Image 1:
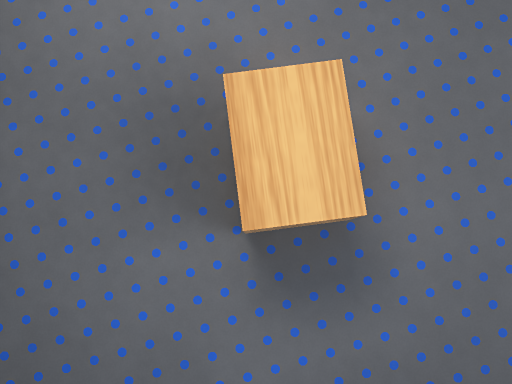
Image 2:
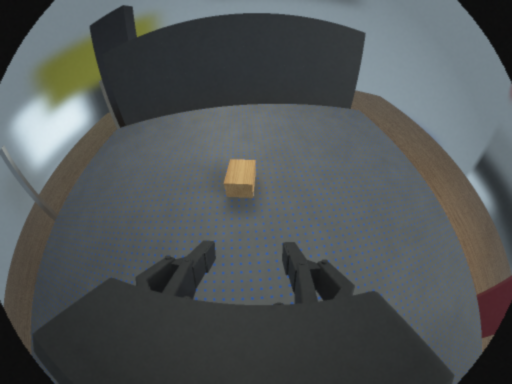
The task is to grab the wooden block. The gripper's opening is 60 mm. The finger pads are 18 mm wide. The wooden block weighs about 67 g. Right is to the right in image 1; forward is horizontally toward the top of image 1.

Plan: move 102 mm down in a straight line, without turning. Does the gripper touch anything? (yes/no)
yes
